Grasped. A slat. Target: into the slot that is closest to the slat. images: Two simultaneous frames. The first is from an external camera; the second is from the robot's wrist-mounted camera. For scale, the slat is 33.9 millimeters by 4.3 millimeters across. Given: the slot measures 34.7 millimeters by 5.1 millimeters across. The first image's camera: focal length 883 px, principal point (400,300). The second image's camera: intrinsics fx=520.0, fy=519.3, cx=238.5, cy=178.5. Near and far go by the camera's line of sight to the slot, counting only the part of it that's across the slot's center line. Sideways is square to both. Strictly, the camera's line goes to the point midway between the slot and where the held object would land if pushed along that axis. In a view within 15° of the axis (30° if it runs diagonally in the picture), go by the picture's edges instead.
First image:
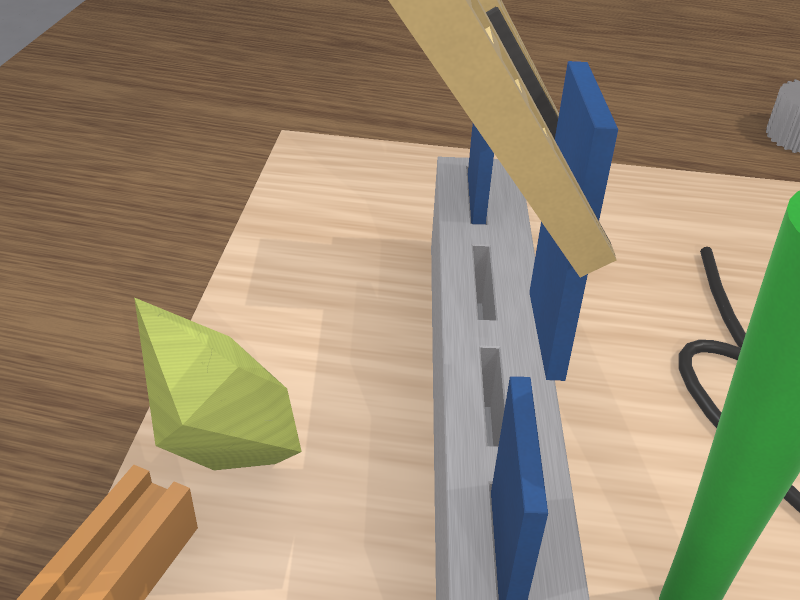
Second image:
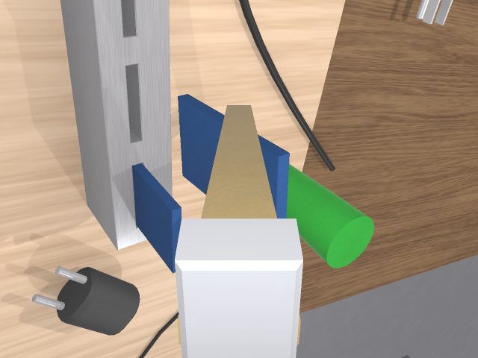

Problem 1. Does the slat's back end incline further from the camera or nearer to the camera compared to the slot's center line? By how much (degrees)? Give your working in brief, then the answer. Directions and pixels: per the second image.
If it were straight, the slat would be seen about 40° from end-on
It's seen about 37° from end-on
Its back end leans 40 - 37 = 3° nearer to the camera, so its tip points further from the camera
Answer: Nearer, 3°
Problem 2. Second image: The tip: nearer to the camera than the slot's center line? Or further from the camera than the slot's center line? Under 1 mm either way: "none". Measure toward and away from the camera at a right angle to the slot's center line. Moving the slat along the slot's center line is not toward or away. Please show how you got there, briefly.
The second image: tip at (184,136), slot at (134,105)
The first image: tip at (546,334), slot at (493,393)
Let g be the gap along the axis, d the offset away from the second image's camera, and s the offset downward in the second image
s ≈ -4.8 mm
In the second image it looks 21.8 mm out along the axis: 0.56 g + 0.83 d + 0.02 s = 21.8
In the first image it looks 15.7 mm out along the axis: 0.69 g - 0.47 d - 0.54 s = 15.7
Solving: g = 25.3 mm, d = 9.3 mm
Answer: Further
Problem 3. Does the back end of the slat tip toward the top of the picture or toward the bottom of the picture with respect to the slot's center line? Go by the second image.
Up
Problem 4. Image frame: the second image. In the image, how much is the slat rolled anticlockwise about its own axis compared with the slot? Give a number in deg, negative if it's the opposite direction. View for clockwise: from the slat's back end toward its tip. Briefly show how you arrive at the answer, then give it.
Across its tip, its midline runs from (182,94) to (186,174)
Matched to the slot, that would run from (182,94) to (186,174)
So it's rolled about 0°
Answer: 0
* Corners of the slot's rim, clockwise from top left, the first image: (480,346), (499,347), (508,445), (487,445)
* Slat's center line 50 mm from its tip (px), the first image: (582,140)
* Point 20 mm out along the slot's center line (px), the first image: (502,337)
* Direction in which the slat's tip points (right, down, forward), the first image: [-0.05, 0.82, 0.58]
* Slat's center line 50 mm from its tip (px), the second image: (261,189)
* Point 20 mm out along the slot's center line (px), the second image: (156,126)
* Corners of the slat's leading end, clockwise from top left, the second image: (177,96), (187,93), (191,172), (182,175)
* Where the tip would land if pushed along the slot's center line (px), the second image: (156,109)
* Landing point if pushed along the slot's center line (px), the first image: (532,406)
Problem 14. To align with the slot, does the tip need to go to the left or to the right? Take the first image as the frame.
Left
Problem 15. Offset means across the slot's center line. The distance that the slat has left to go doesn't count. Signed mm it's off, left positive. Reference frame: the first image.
-10.2 mm
